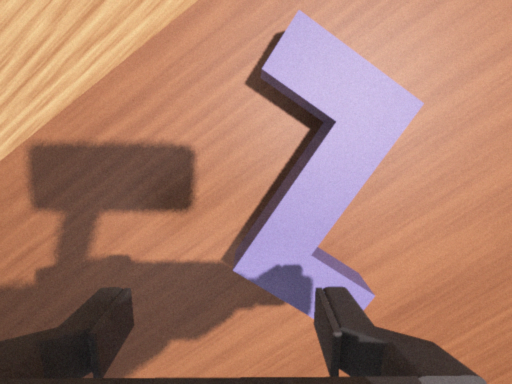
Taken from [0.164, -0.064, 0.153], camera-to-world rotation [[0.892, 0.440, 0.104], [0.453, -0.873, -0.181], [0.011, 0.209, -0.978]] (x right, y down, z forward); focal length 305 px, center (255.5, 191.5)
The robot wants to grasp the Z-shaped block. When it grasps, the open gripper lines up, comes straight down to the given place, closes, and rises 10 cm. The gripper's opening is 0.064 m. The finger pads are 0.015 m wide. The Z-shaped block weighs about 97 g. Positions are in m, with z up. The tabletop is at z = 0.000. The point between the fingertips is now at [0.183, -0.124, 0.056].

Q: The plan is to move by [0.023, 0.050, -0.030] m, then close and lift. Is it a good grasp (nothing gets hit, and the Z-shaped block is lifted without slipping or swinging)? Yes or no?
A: No
